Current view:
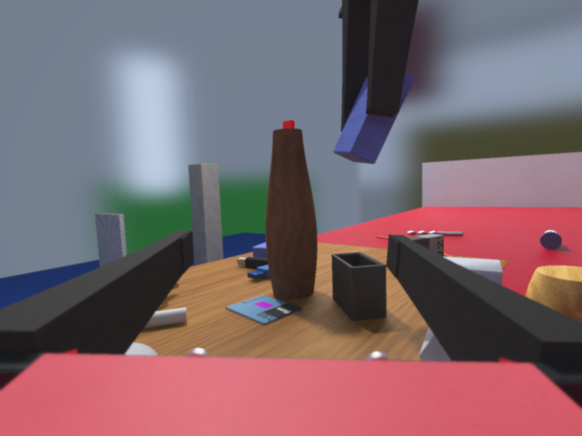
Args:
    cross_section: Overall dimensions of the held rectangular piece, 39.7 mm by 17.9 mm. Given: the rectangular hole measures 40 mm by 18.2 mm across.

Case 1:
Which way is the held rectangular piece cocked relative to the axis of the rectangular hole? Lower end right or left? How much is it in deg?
left, 26°

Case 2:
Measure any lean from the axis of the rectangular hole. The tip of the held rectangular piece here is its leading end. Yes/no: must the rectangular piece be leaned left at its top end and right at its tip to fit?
yes

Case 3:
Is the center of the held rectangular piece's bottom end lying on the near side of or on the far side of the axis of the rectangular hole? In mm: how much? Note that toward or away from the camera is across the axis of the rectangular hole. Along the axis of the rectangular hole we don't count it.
Hard to tell from this view: probably between 8 mm to the near side and 6 mm to the far side. I'd look again from closer, or from another side.

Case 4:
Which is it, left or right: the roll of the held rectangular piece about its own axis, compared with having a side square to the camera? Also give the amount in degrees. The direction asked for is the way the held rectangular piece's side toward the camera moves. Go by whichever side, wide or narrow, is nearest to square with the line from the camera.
right, 17°

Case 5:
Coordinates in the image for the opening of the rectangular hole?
(356, 258)

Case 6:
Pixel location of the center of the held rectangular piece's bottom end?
(351, 158)

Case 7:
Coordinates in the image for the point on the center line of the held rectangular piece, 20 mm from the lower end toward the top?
(364, 130)

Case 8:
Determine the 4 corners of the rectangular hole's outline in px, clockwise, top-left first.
(335, 254), (358, 252), (381, 264), (354, 266)

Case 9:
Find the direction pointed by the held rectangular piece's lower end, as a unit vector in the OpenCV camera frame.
[-0.40, 0.91, 0.12]

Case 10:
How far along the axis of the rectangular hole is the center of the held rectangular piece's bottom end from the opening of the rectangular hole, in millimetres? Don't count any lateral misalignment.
70 mm

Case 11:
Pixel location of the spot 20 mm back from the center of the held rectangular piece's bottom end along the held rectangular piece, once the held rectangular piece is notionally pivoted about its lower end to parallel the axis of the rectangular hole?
(351, 128)

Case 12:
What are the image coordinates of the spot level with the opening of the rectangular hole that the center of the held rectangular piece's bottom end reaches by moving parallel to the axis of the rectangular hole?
(354, 259)

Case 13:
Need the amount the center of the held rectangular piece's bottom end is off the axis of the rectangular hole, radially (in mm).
2 mm
